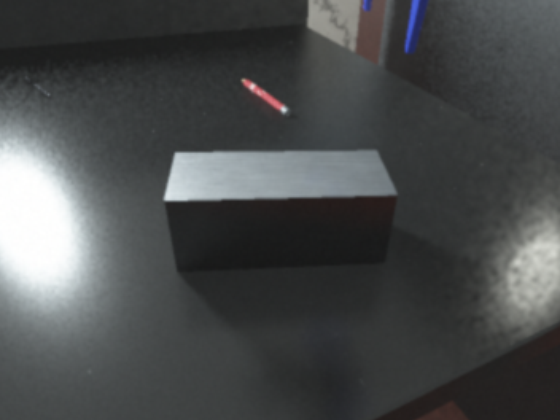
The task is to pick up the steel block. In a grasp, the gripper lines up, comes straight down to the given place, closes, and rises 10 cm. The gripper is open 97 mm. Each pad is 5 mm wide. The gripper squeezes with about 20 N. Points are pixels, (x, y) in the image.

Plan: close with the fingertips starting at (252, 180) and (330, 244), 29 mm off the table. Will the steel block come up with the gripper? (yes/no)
no
